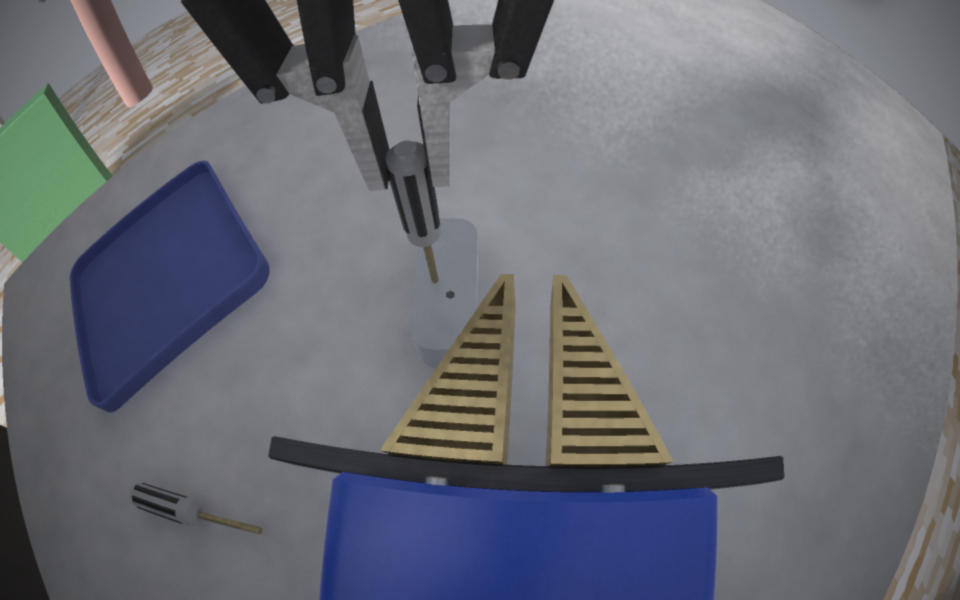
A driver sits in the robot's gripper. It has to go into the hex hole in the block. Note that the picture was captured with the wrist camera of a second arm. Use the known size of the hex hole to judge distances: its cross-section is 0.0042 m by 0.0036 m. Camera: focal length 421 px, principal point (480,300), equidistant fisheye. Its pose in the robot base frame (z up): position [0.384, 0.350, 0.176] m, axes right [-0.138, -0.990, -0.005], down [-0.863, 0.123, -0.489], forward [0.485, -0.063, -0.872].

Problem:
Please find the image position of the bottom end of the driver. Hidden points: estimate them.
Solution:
(435,280)
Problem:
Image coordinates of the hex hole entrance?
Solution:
(450,294)
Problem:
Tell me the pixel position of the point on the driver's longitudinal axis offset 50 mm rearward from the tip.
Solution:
(418,209)
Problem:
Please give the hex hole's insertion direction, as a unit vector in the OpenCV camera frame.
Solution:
[0.01, 0.49, 0.87]
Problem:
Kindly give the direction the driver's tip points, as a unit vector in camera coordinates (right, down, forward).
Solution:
[0.02, 0.43, 0.90]
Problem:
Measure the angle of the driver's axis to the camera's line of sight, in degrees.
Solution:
29°
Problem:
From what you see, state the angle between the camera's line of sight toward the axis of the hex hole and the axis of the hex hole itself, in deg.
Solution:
30°
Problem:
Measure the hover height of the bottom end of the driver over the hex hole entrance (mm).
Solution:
0.2 mm
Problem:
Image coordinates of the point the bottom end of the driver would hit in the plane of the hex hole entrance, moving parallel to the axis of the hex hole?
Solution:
(435,280)
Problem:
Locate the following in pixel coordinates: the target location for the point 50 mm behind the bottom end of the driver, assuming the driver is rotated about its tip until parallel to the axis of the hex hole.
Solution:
(421,201)
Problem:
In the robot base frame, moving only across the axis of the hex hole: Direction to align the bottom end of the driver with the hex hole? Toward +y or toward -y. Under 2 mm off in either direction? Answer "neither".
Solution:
-y
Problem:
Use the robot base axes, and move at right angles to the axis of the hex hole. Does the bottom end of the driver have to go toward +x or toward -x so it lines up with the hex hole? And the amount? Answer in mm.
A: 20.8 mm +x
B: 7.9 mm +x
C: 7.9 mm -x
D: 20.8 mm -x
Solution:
C
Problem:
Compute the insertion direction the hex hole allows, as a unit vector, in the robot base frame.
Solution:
[0.00, 0.00, -1.00]
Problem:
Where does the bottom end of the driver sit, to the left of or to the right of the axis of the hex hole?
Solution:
left
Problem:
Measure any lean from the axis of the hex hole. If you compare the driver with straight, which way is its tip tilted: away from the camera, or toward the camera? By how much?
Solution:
Away from the camera, 4 degrees
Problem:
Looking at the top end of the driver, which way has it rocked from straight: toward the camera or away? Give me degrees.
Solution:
Toward the camera, 4°
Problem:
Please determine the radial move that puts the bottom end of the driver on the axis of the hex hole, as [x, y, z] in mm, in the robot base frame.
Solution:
[-7.9, -5.8, 0.0]
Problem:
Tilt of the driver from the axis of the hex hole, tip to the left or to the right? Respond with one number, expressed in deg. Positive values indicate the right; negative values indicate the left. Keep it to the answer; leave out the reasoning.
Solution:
+1
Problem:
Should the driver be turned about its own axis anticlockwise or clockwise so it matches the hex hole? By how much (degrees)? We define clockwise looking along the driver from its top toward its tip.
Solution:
Unclear from this view: somewhere between 12° clockwise and 23° anticlockwise. A closer look or another angle would help.
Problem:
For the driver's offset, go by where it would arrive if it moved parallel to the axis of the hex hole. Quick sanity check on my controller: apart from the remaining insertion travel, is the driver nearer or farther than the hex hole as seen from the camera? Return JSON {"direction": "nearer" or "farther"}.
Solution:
{"direction": "farther"}
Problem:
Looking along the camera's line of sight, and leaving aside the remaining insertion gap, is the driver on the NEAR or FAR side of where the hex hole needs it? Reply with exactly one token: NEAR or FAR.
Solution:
FAR
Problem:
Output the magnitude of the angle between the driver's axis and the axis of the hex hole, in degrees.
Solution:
4°
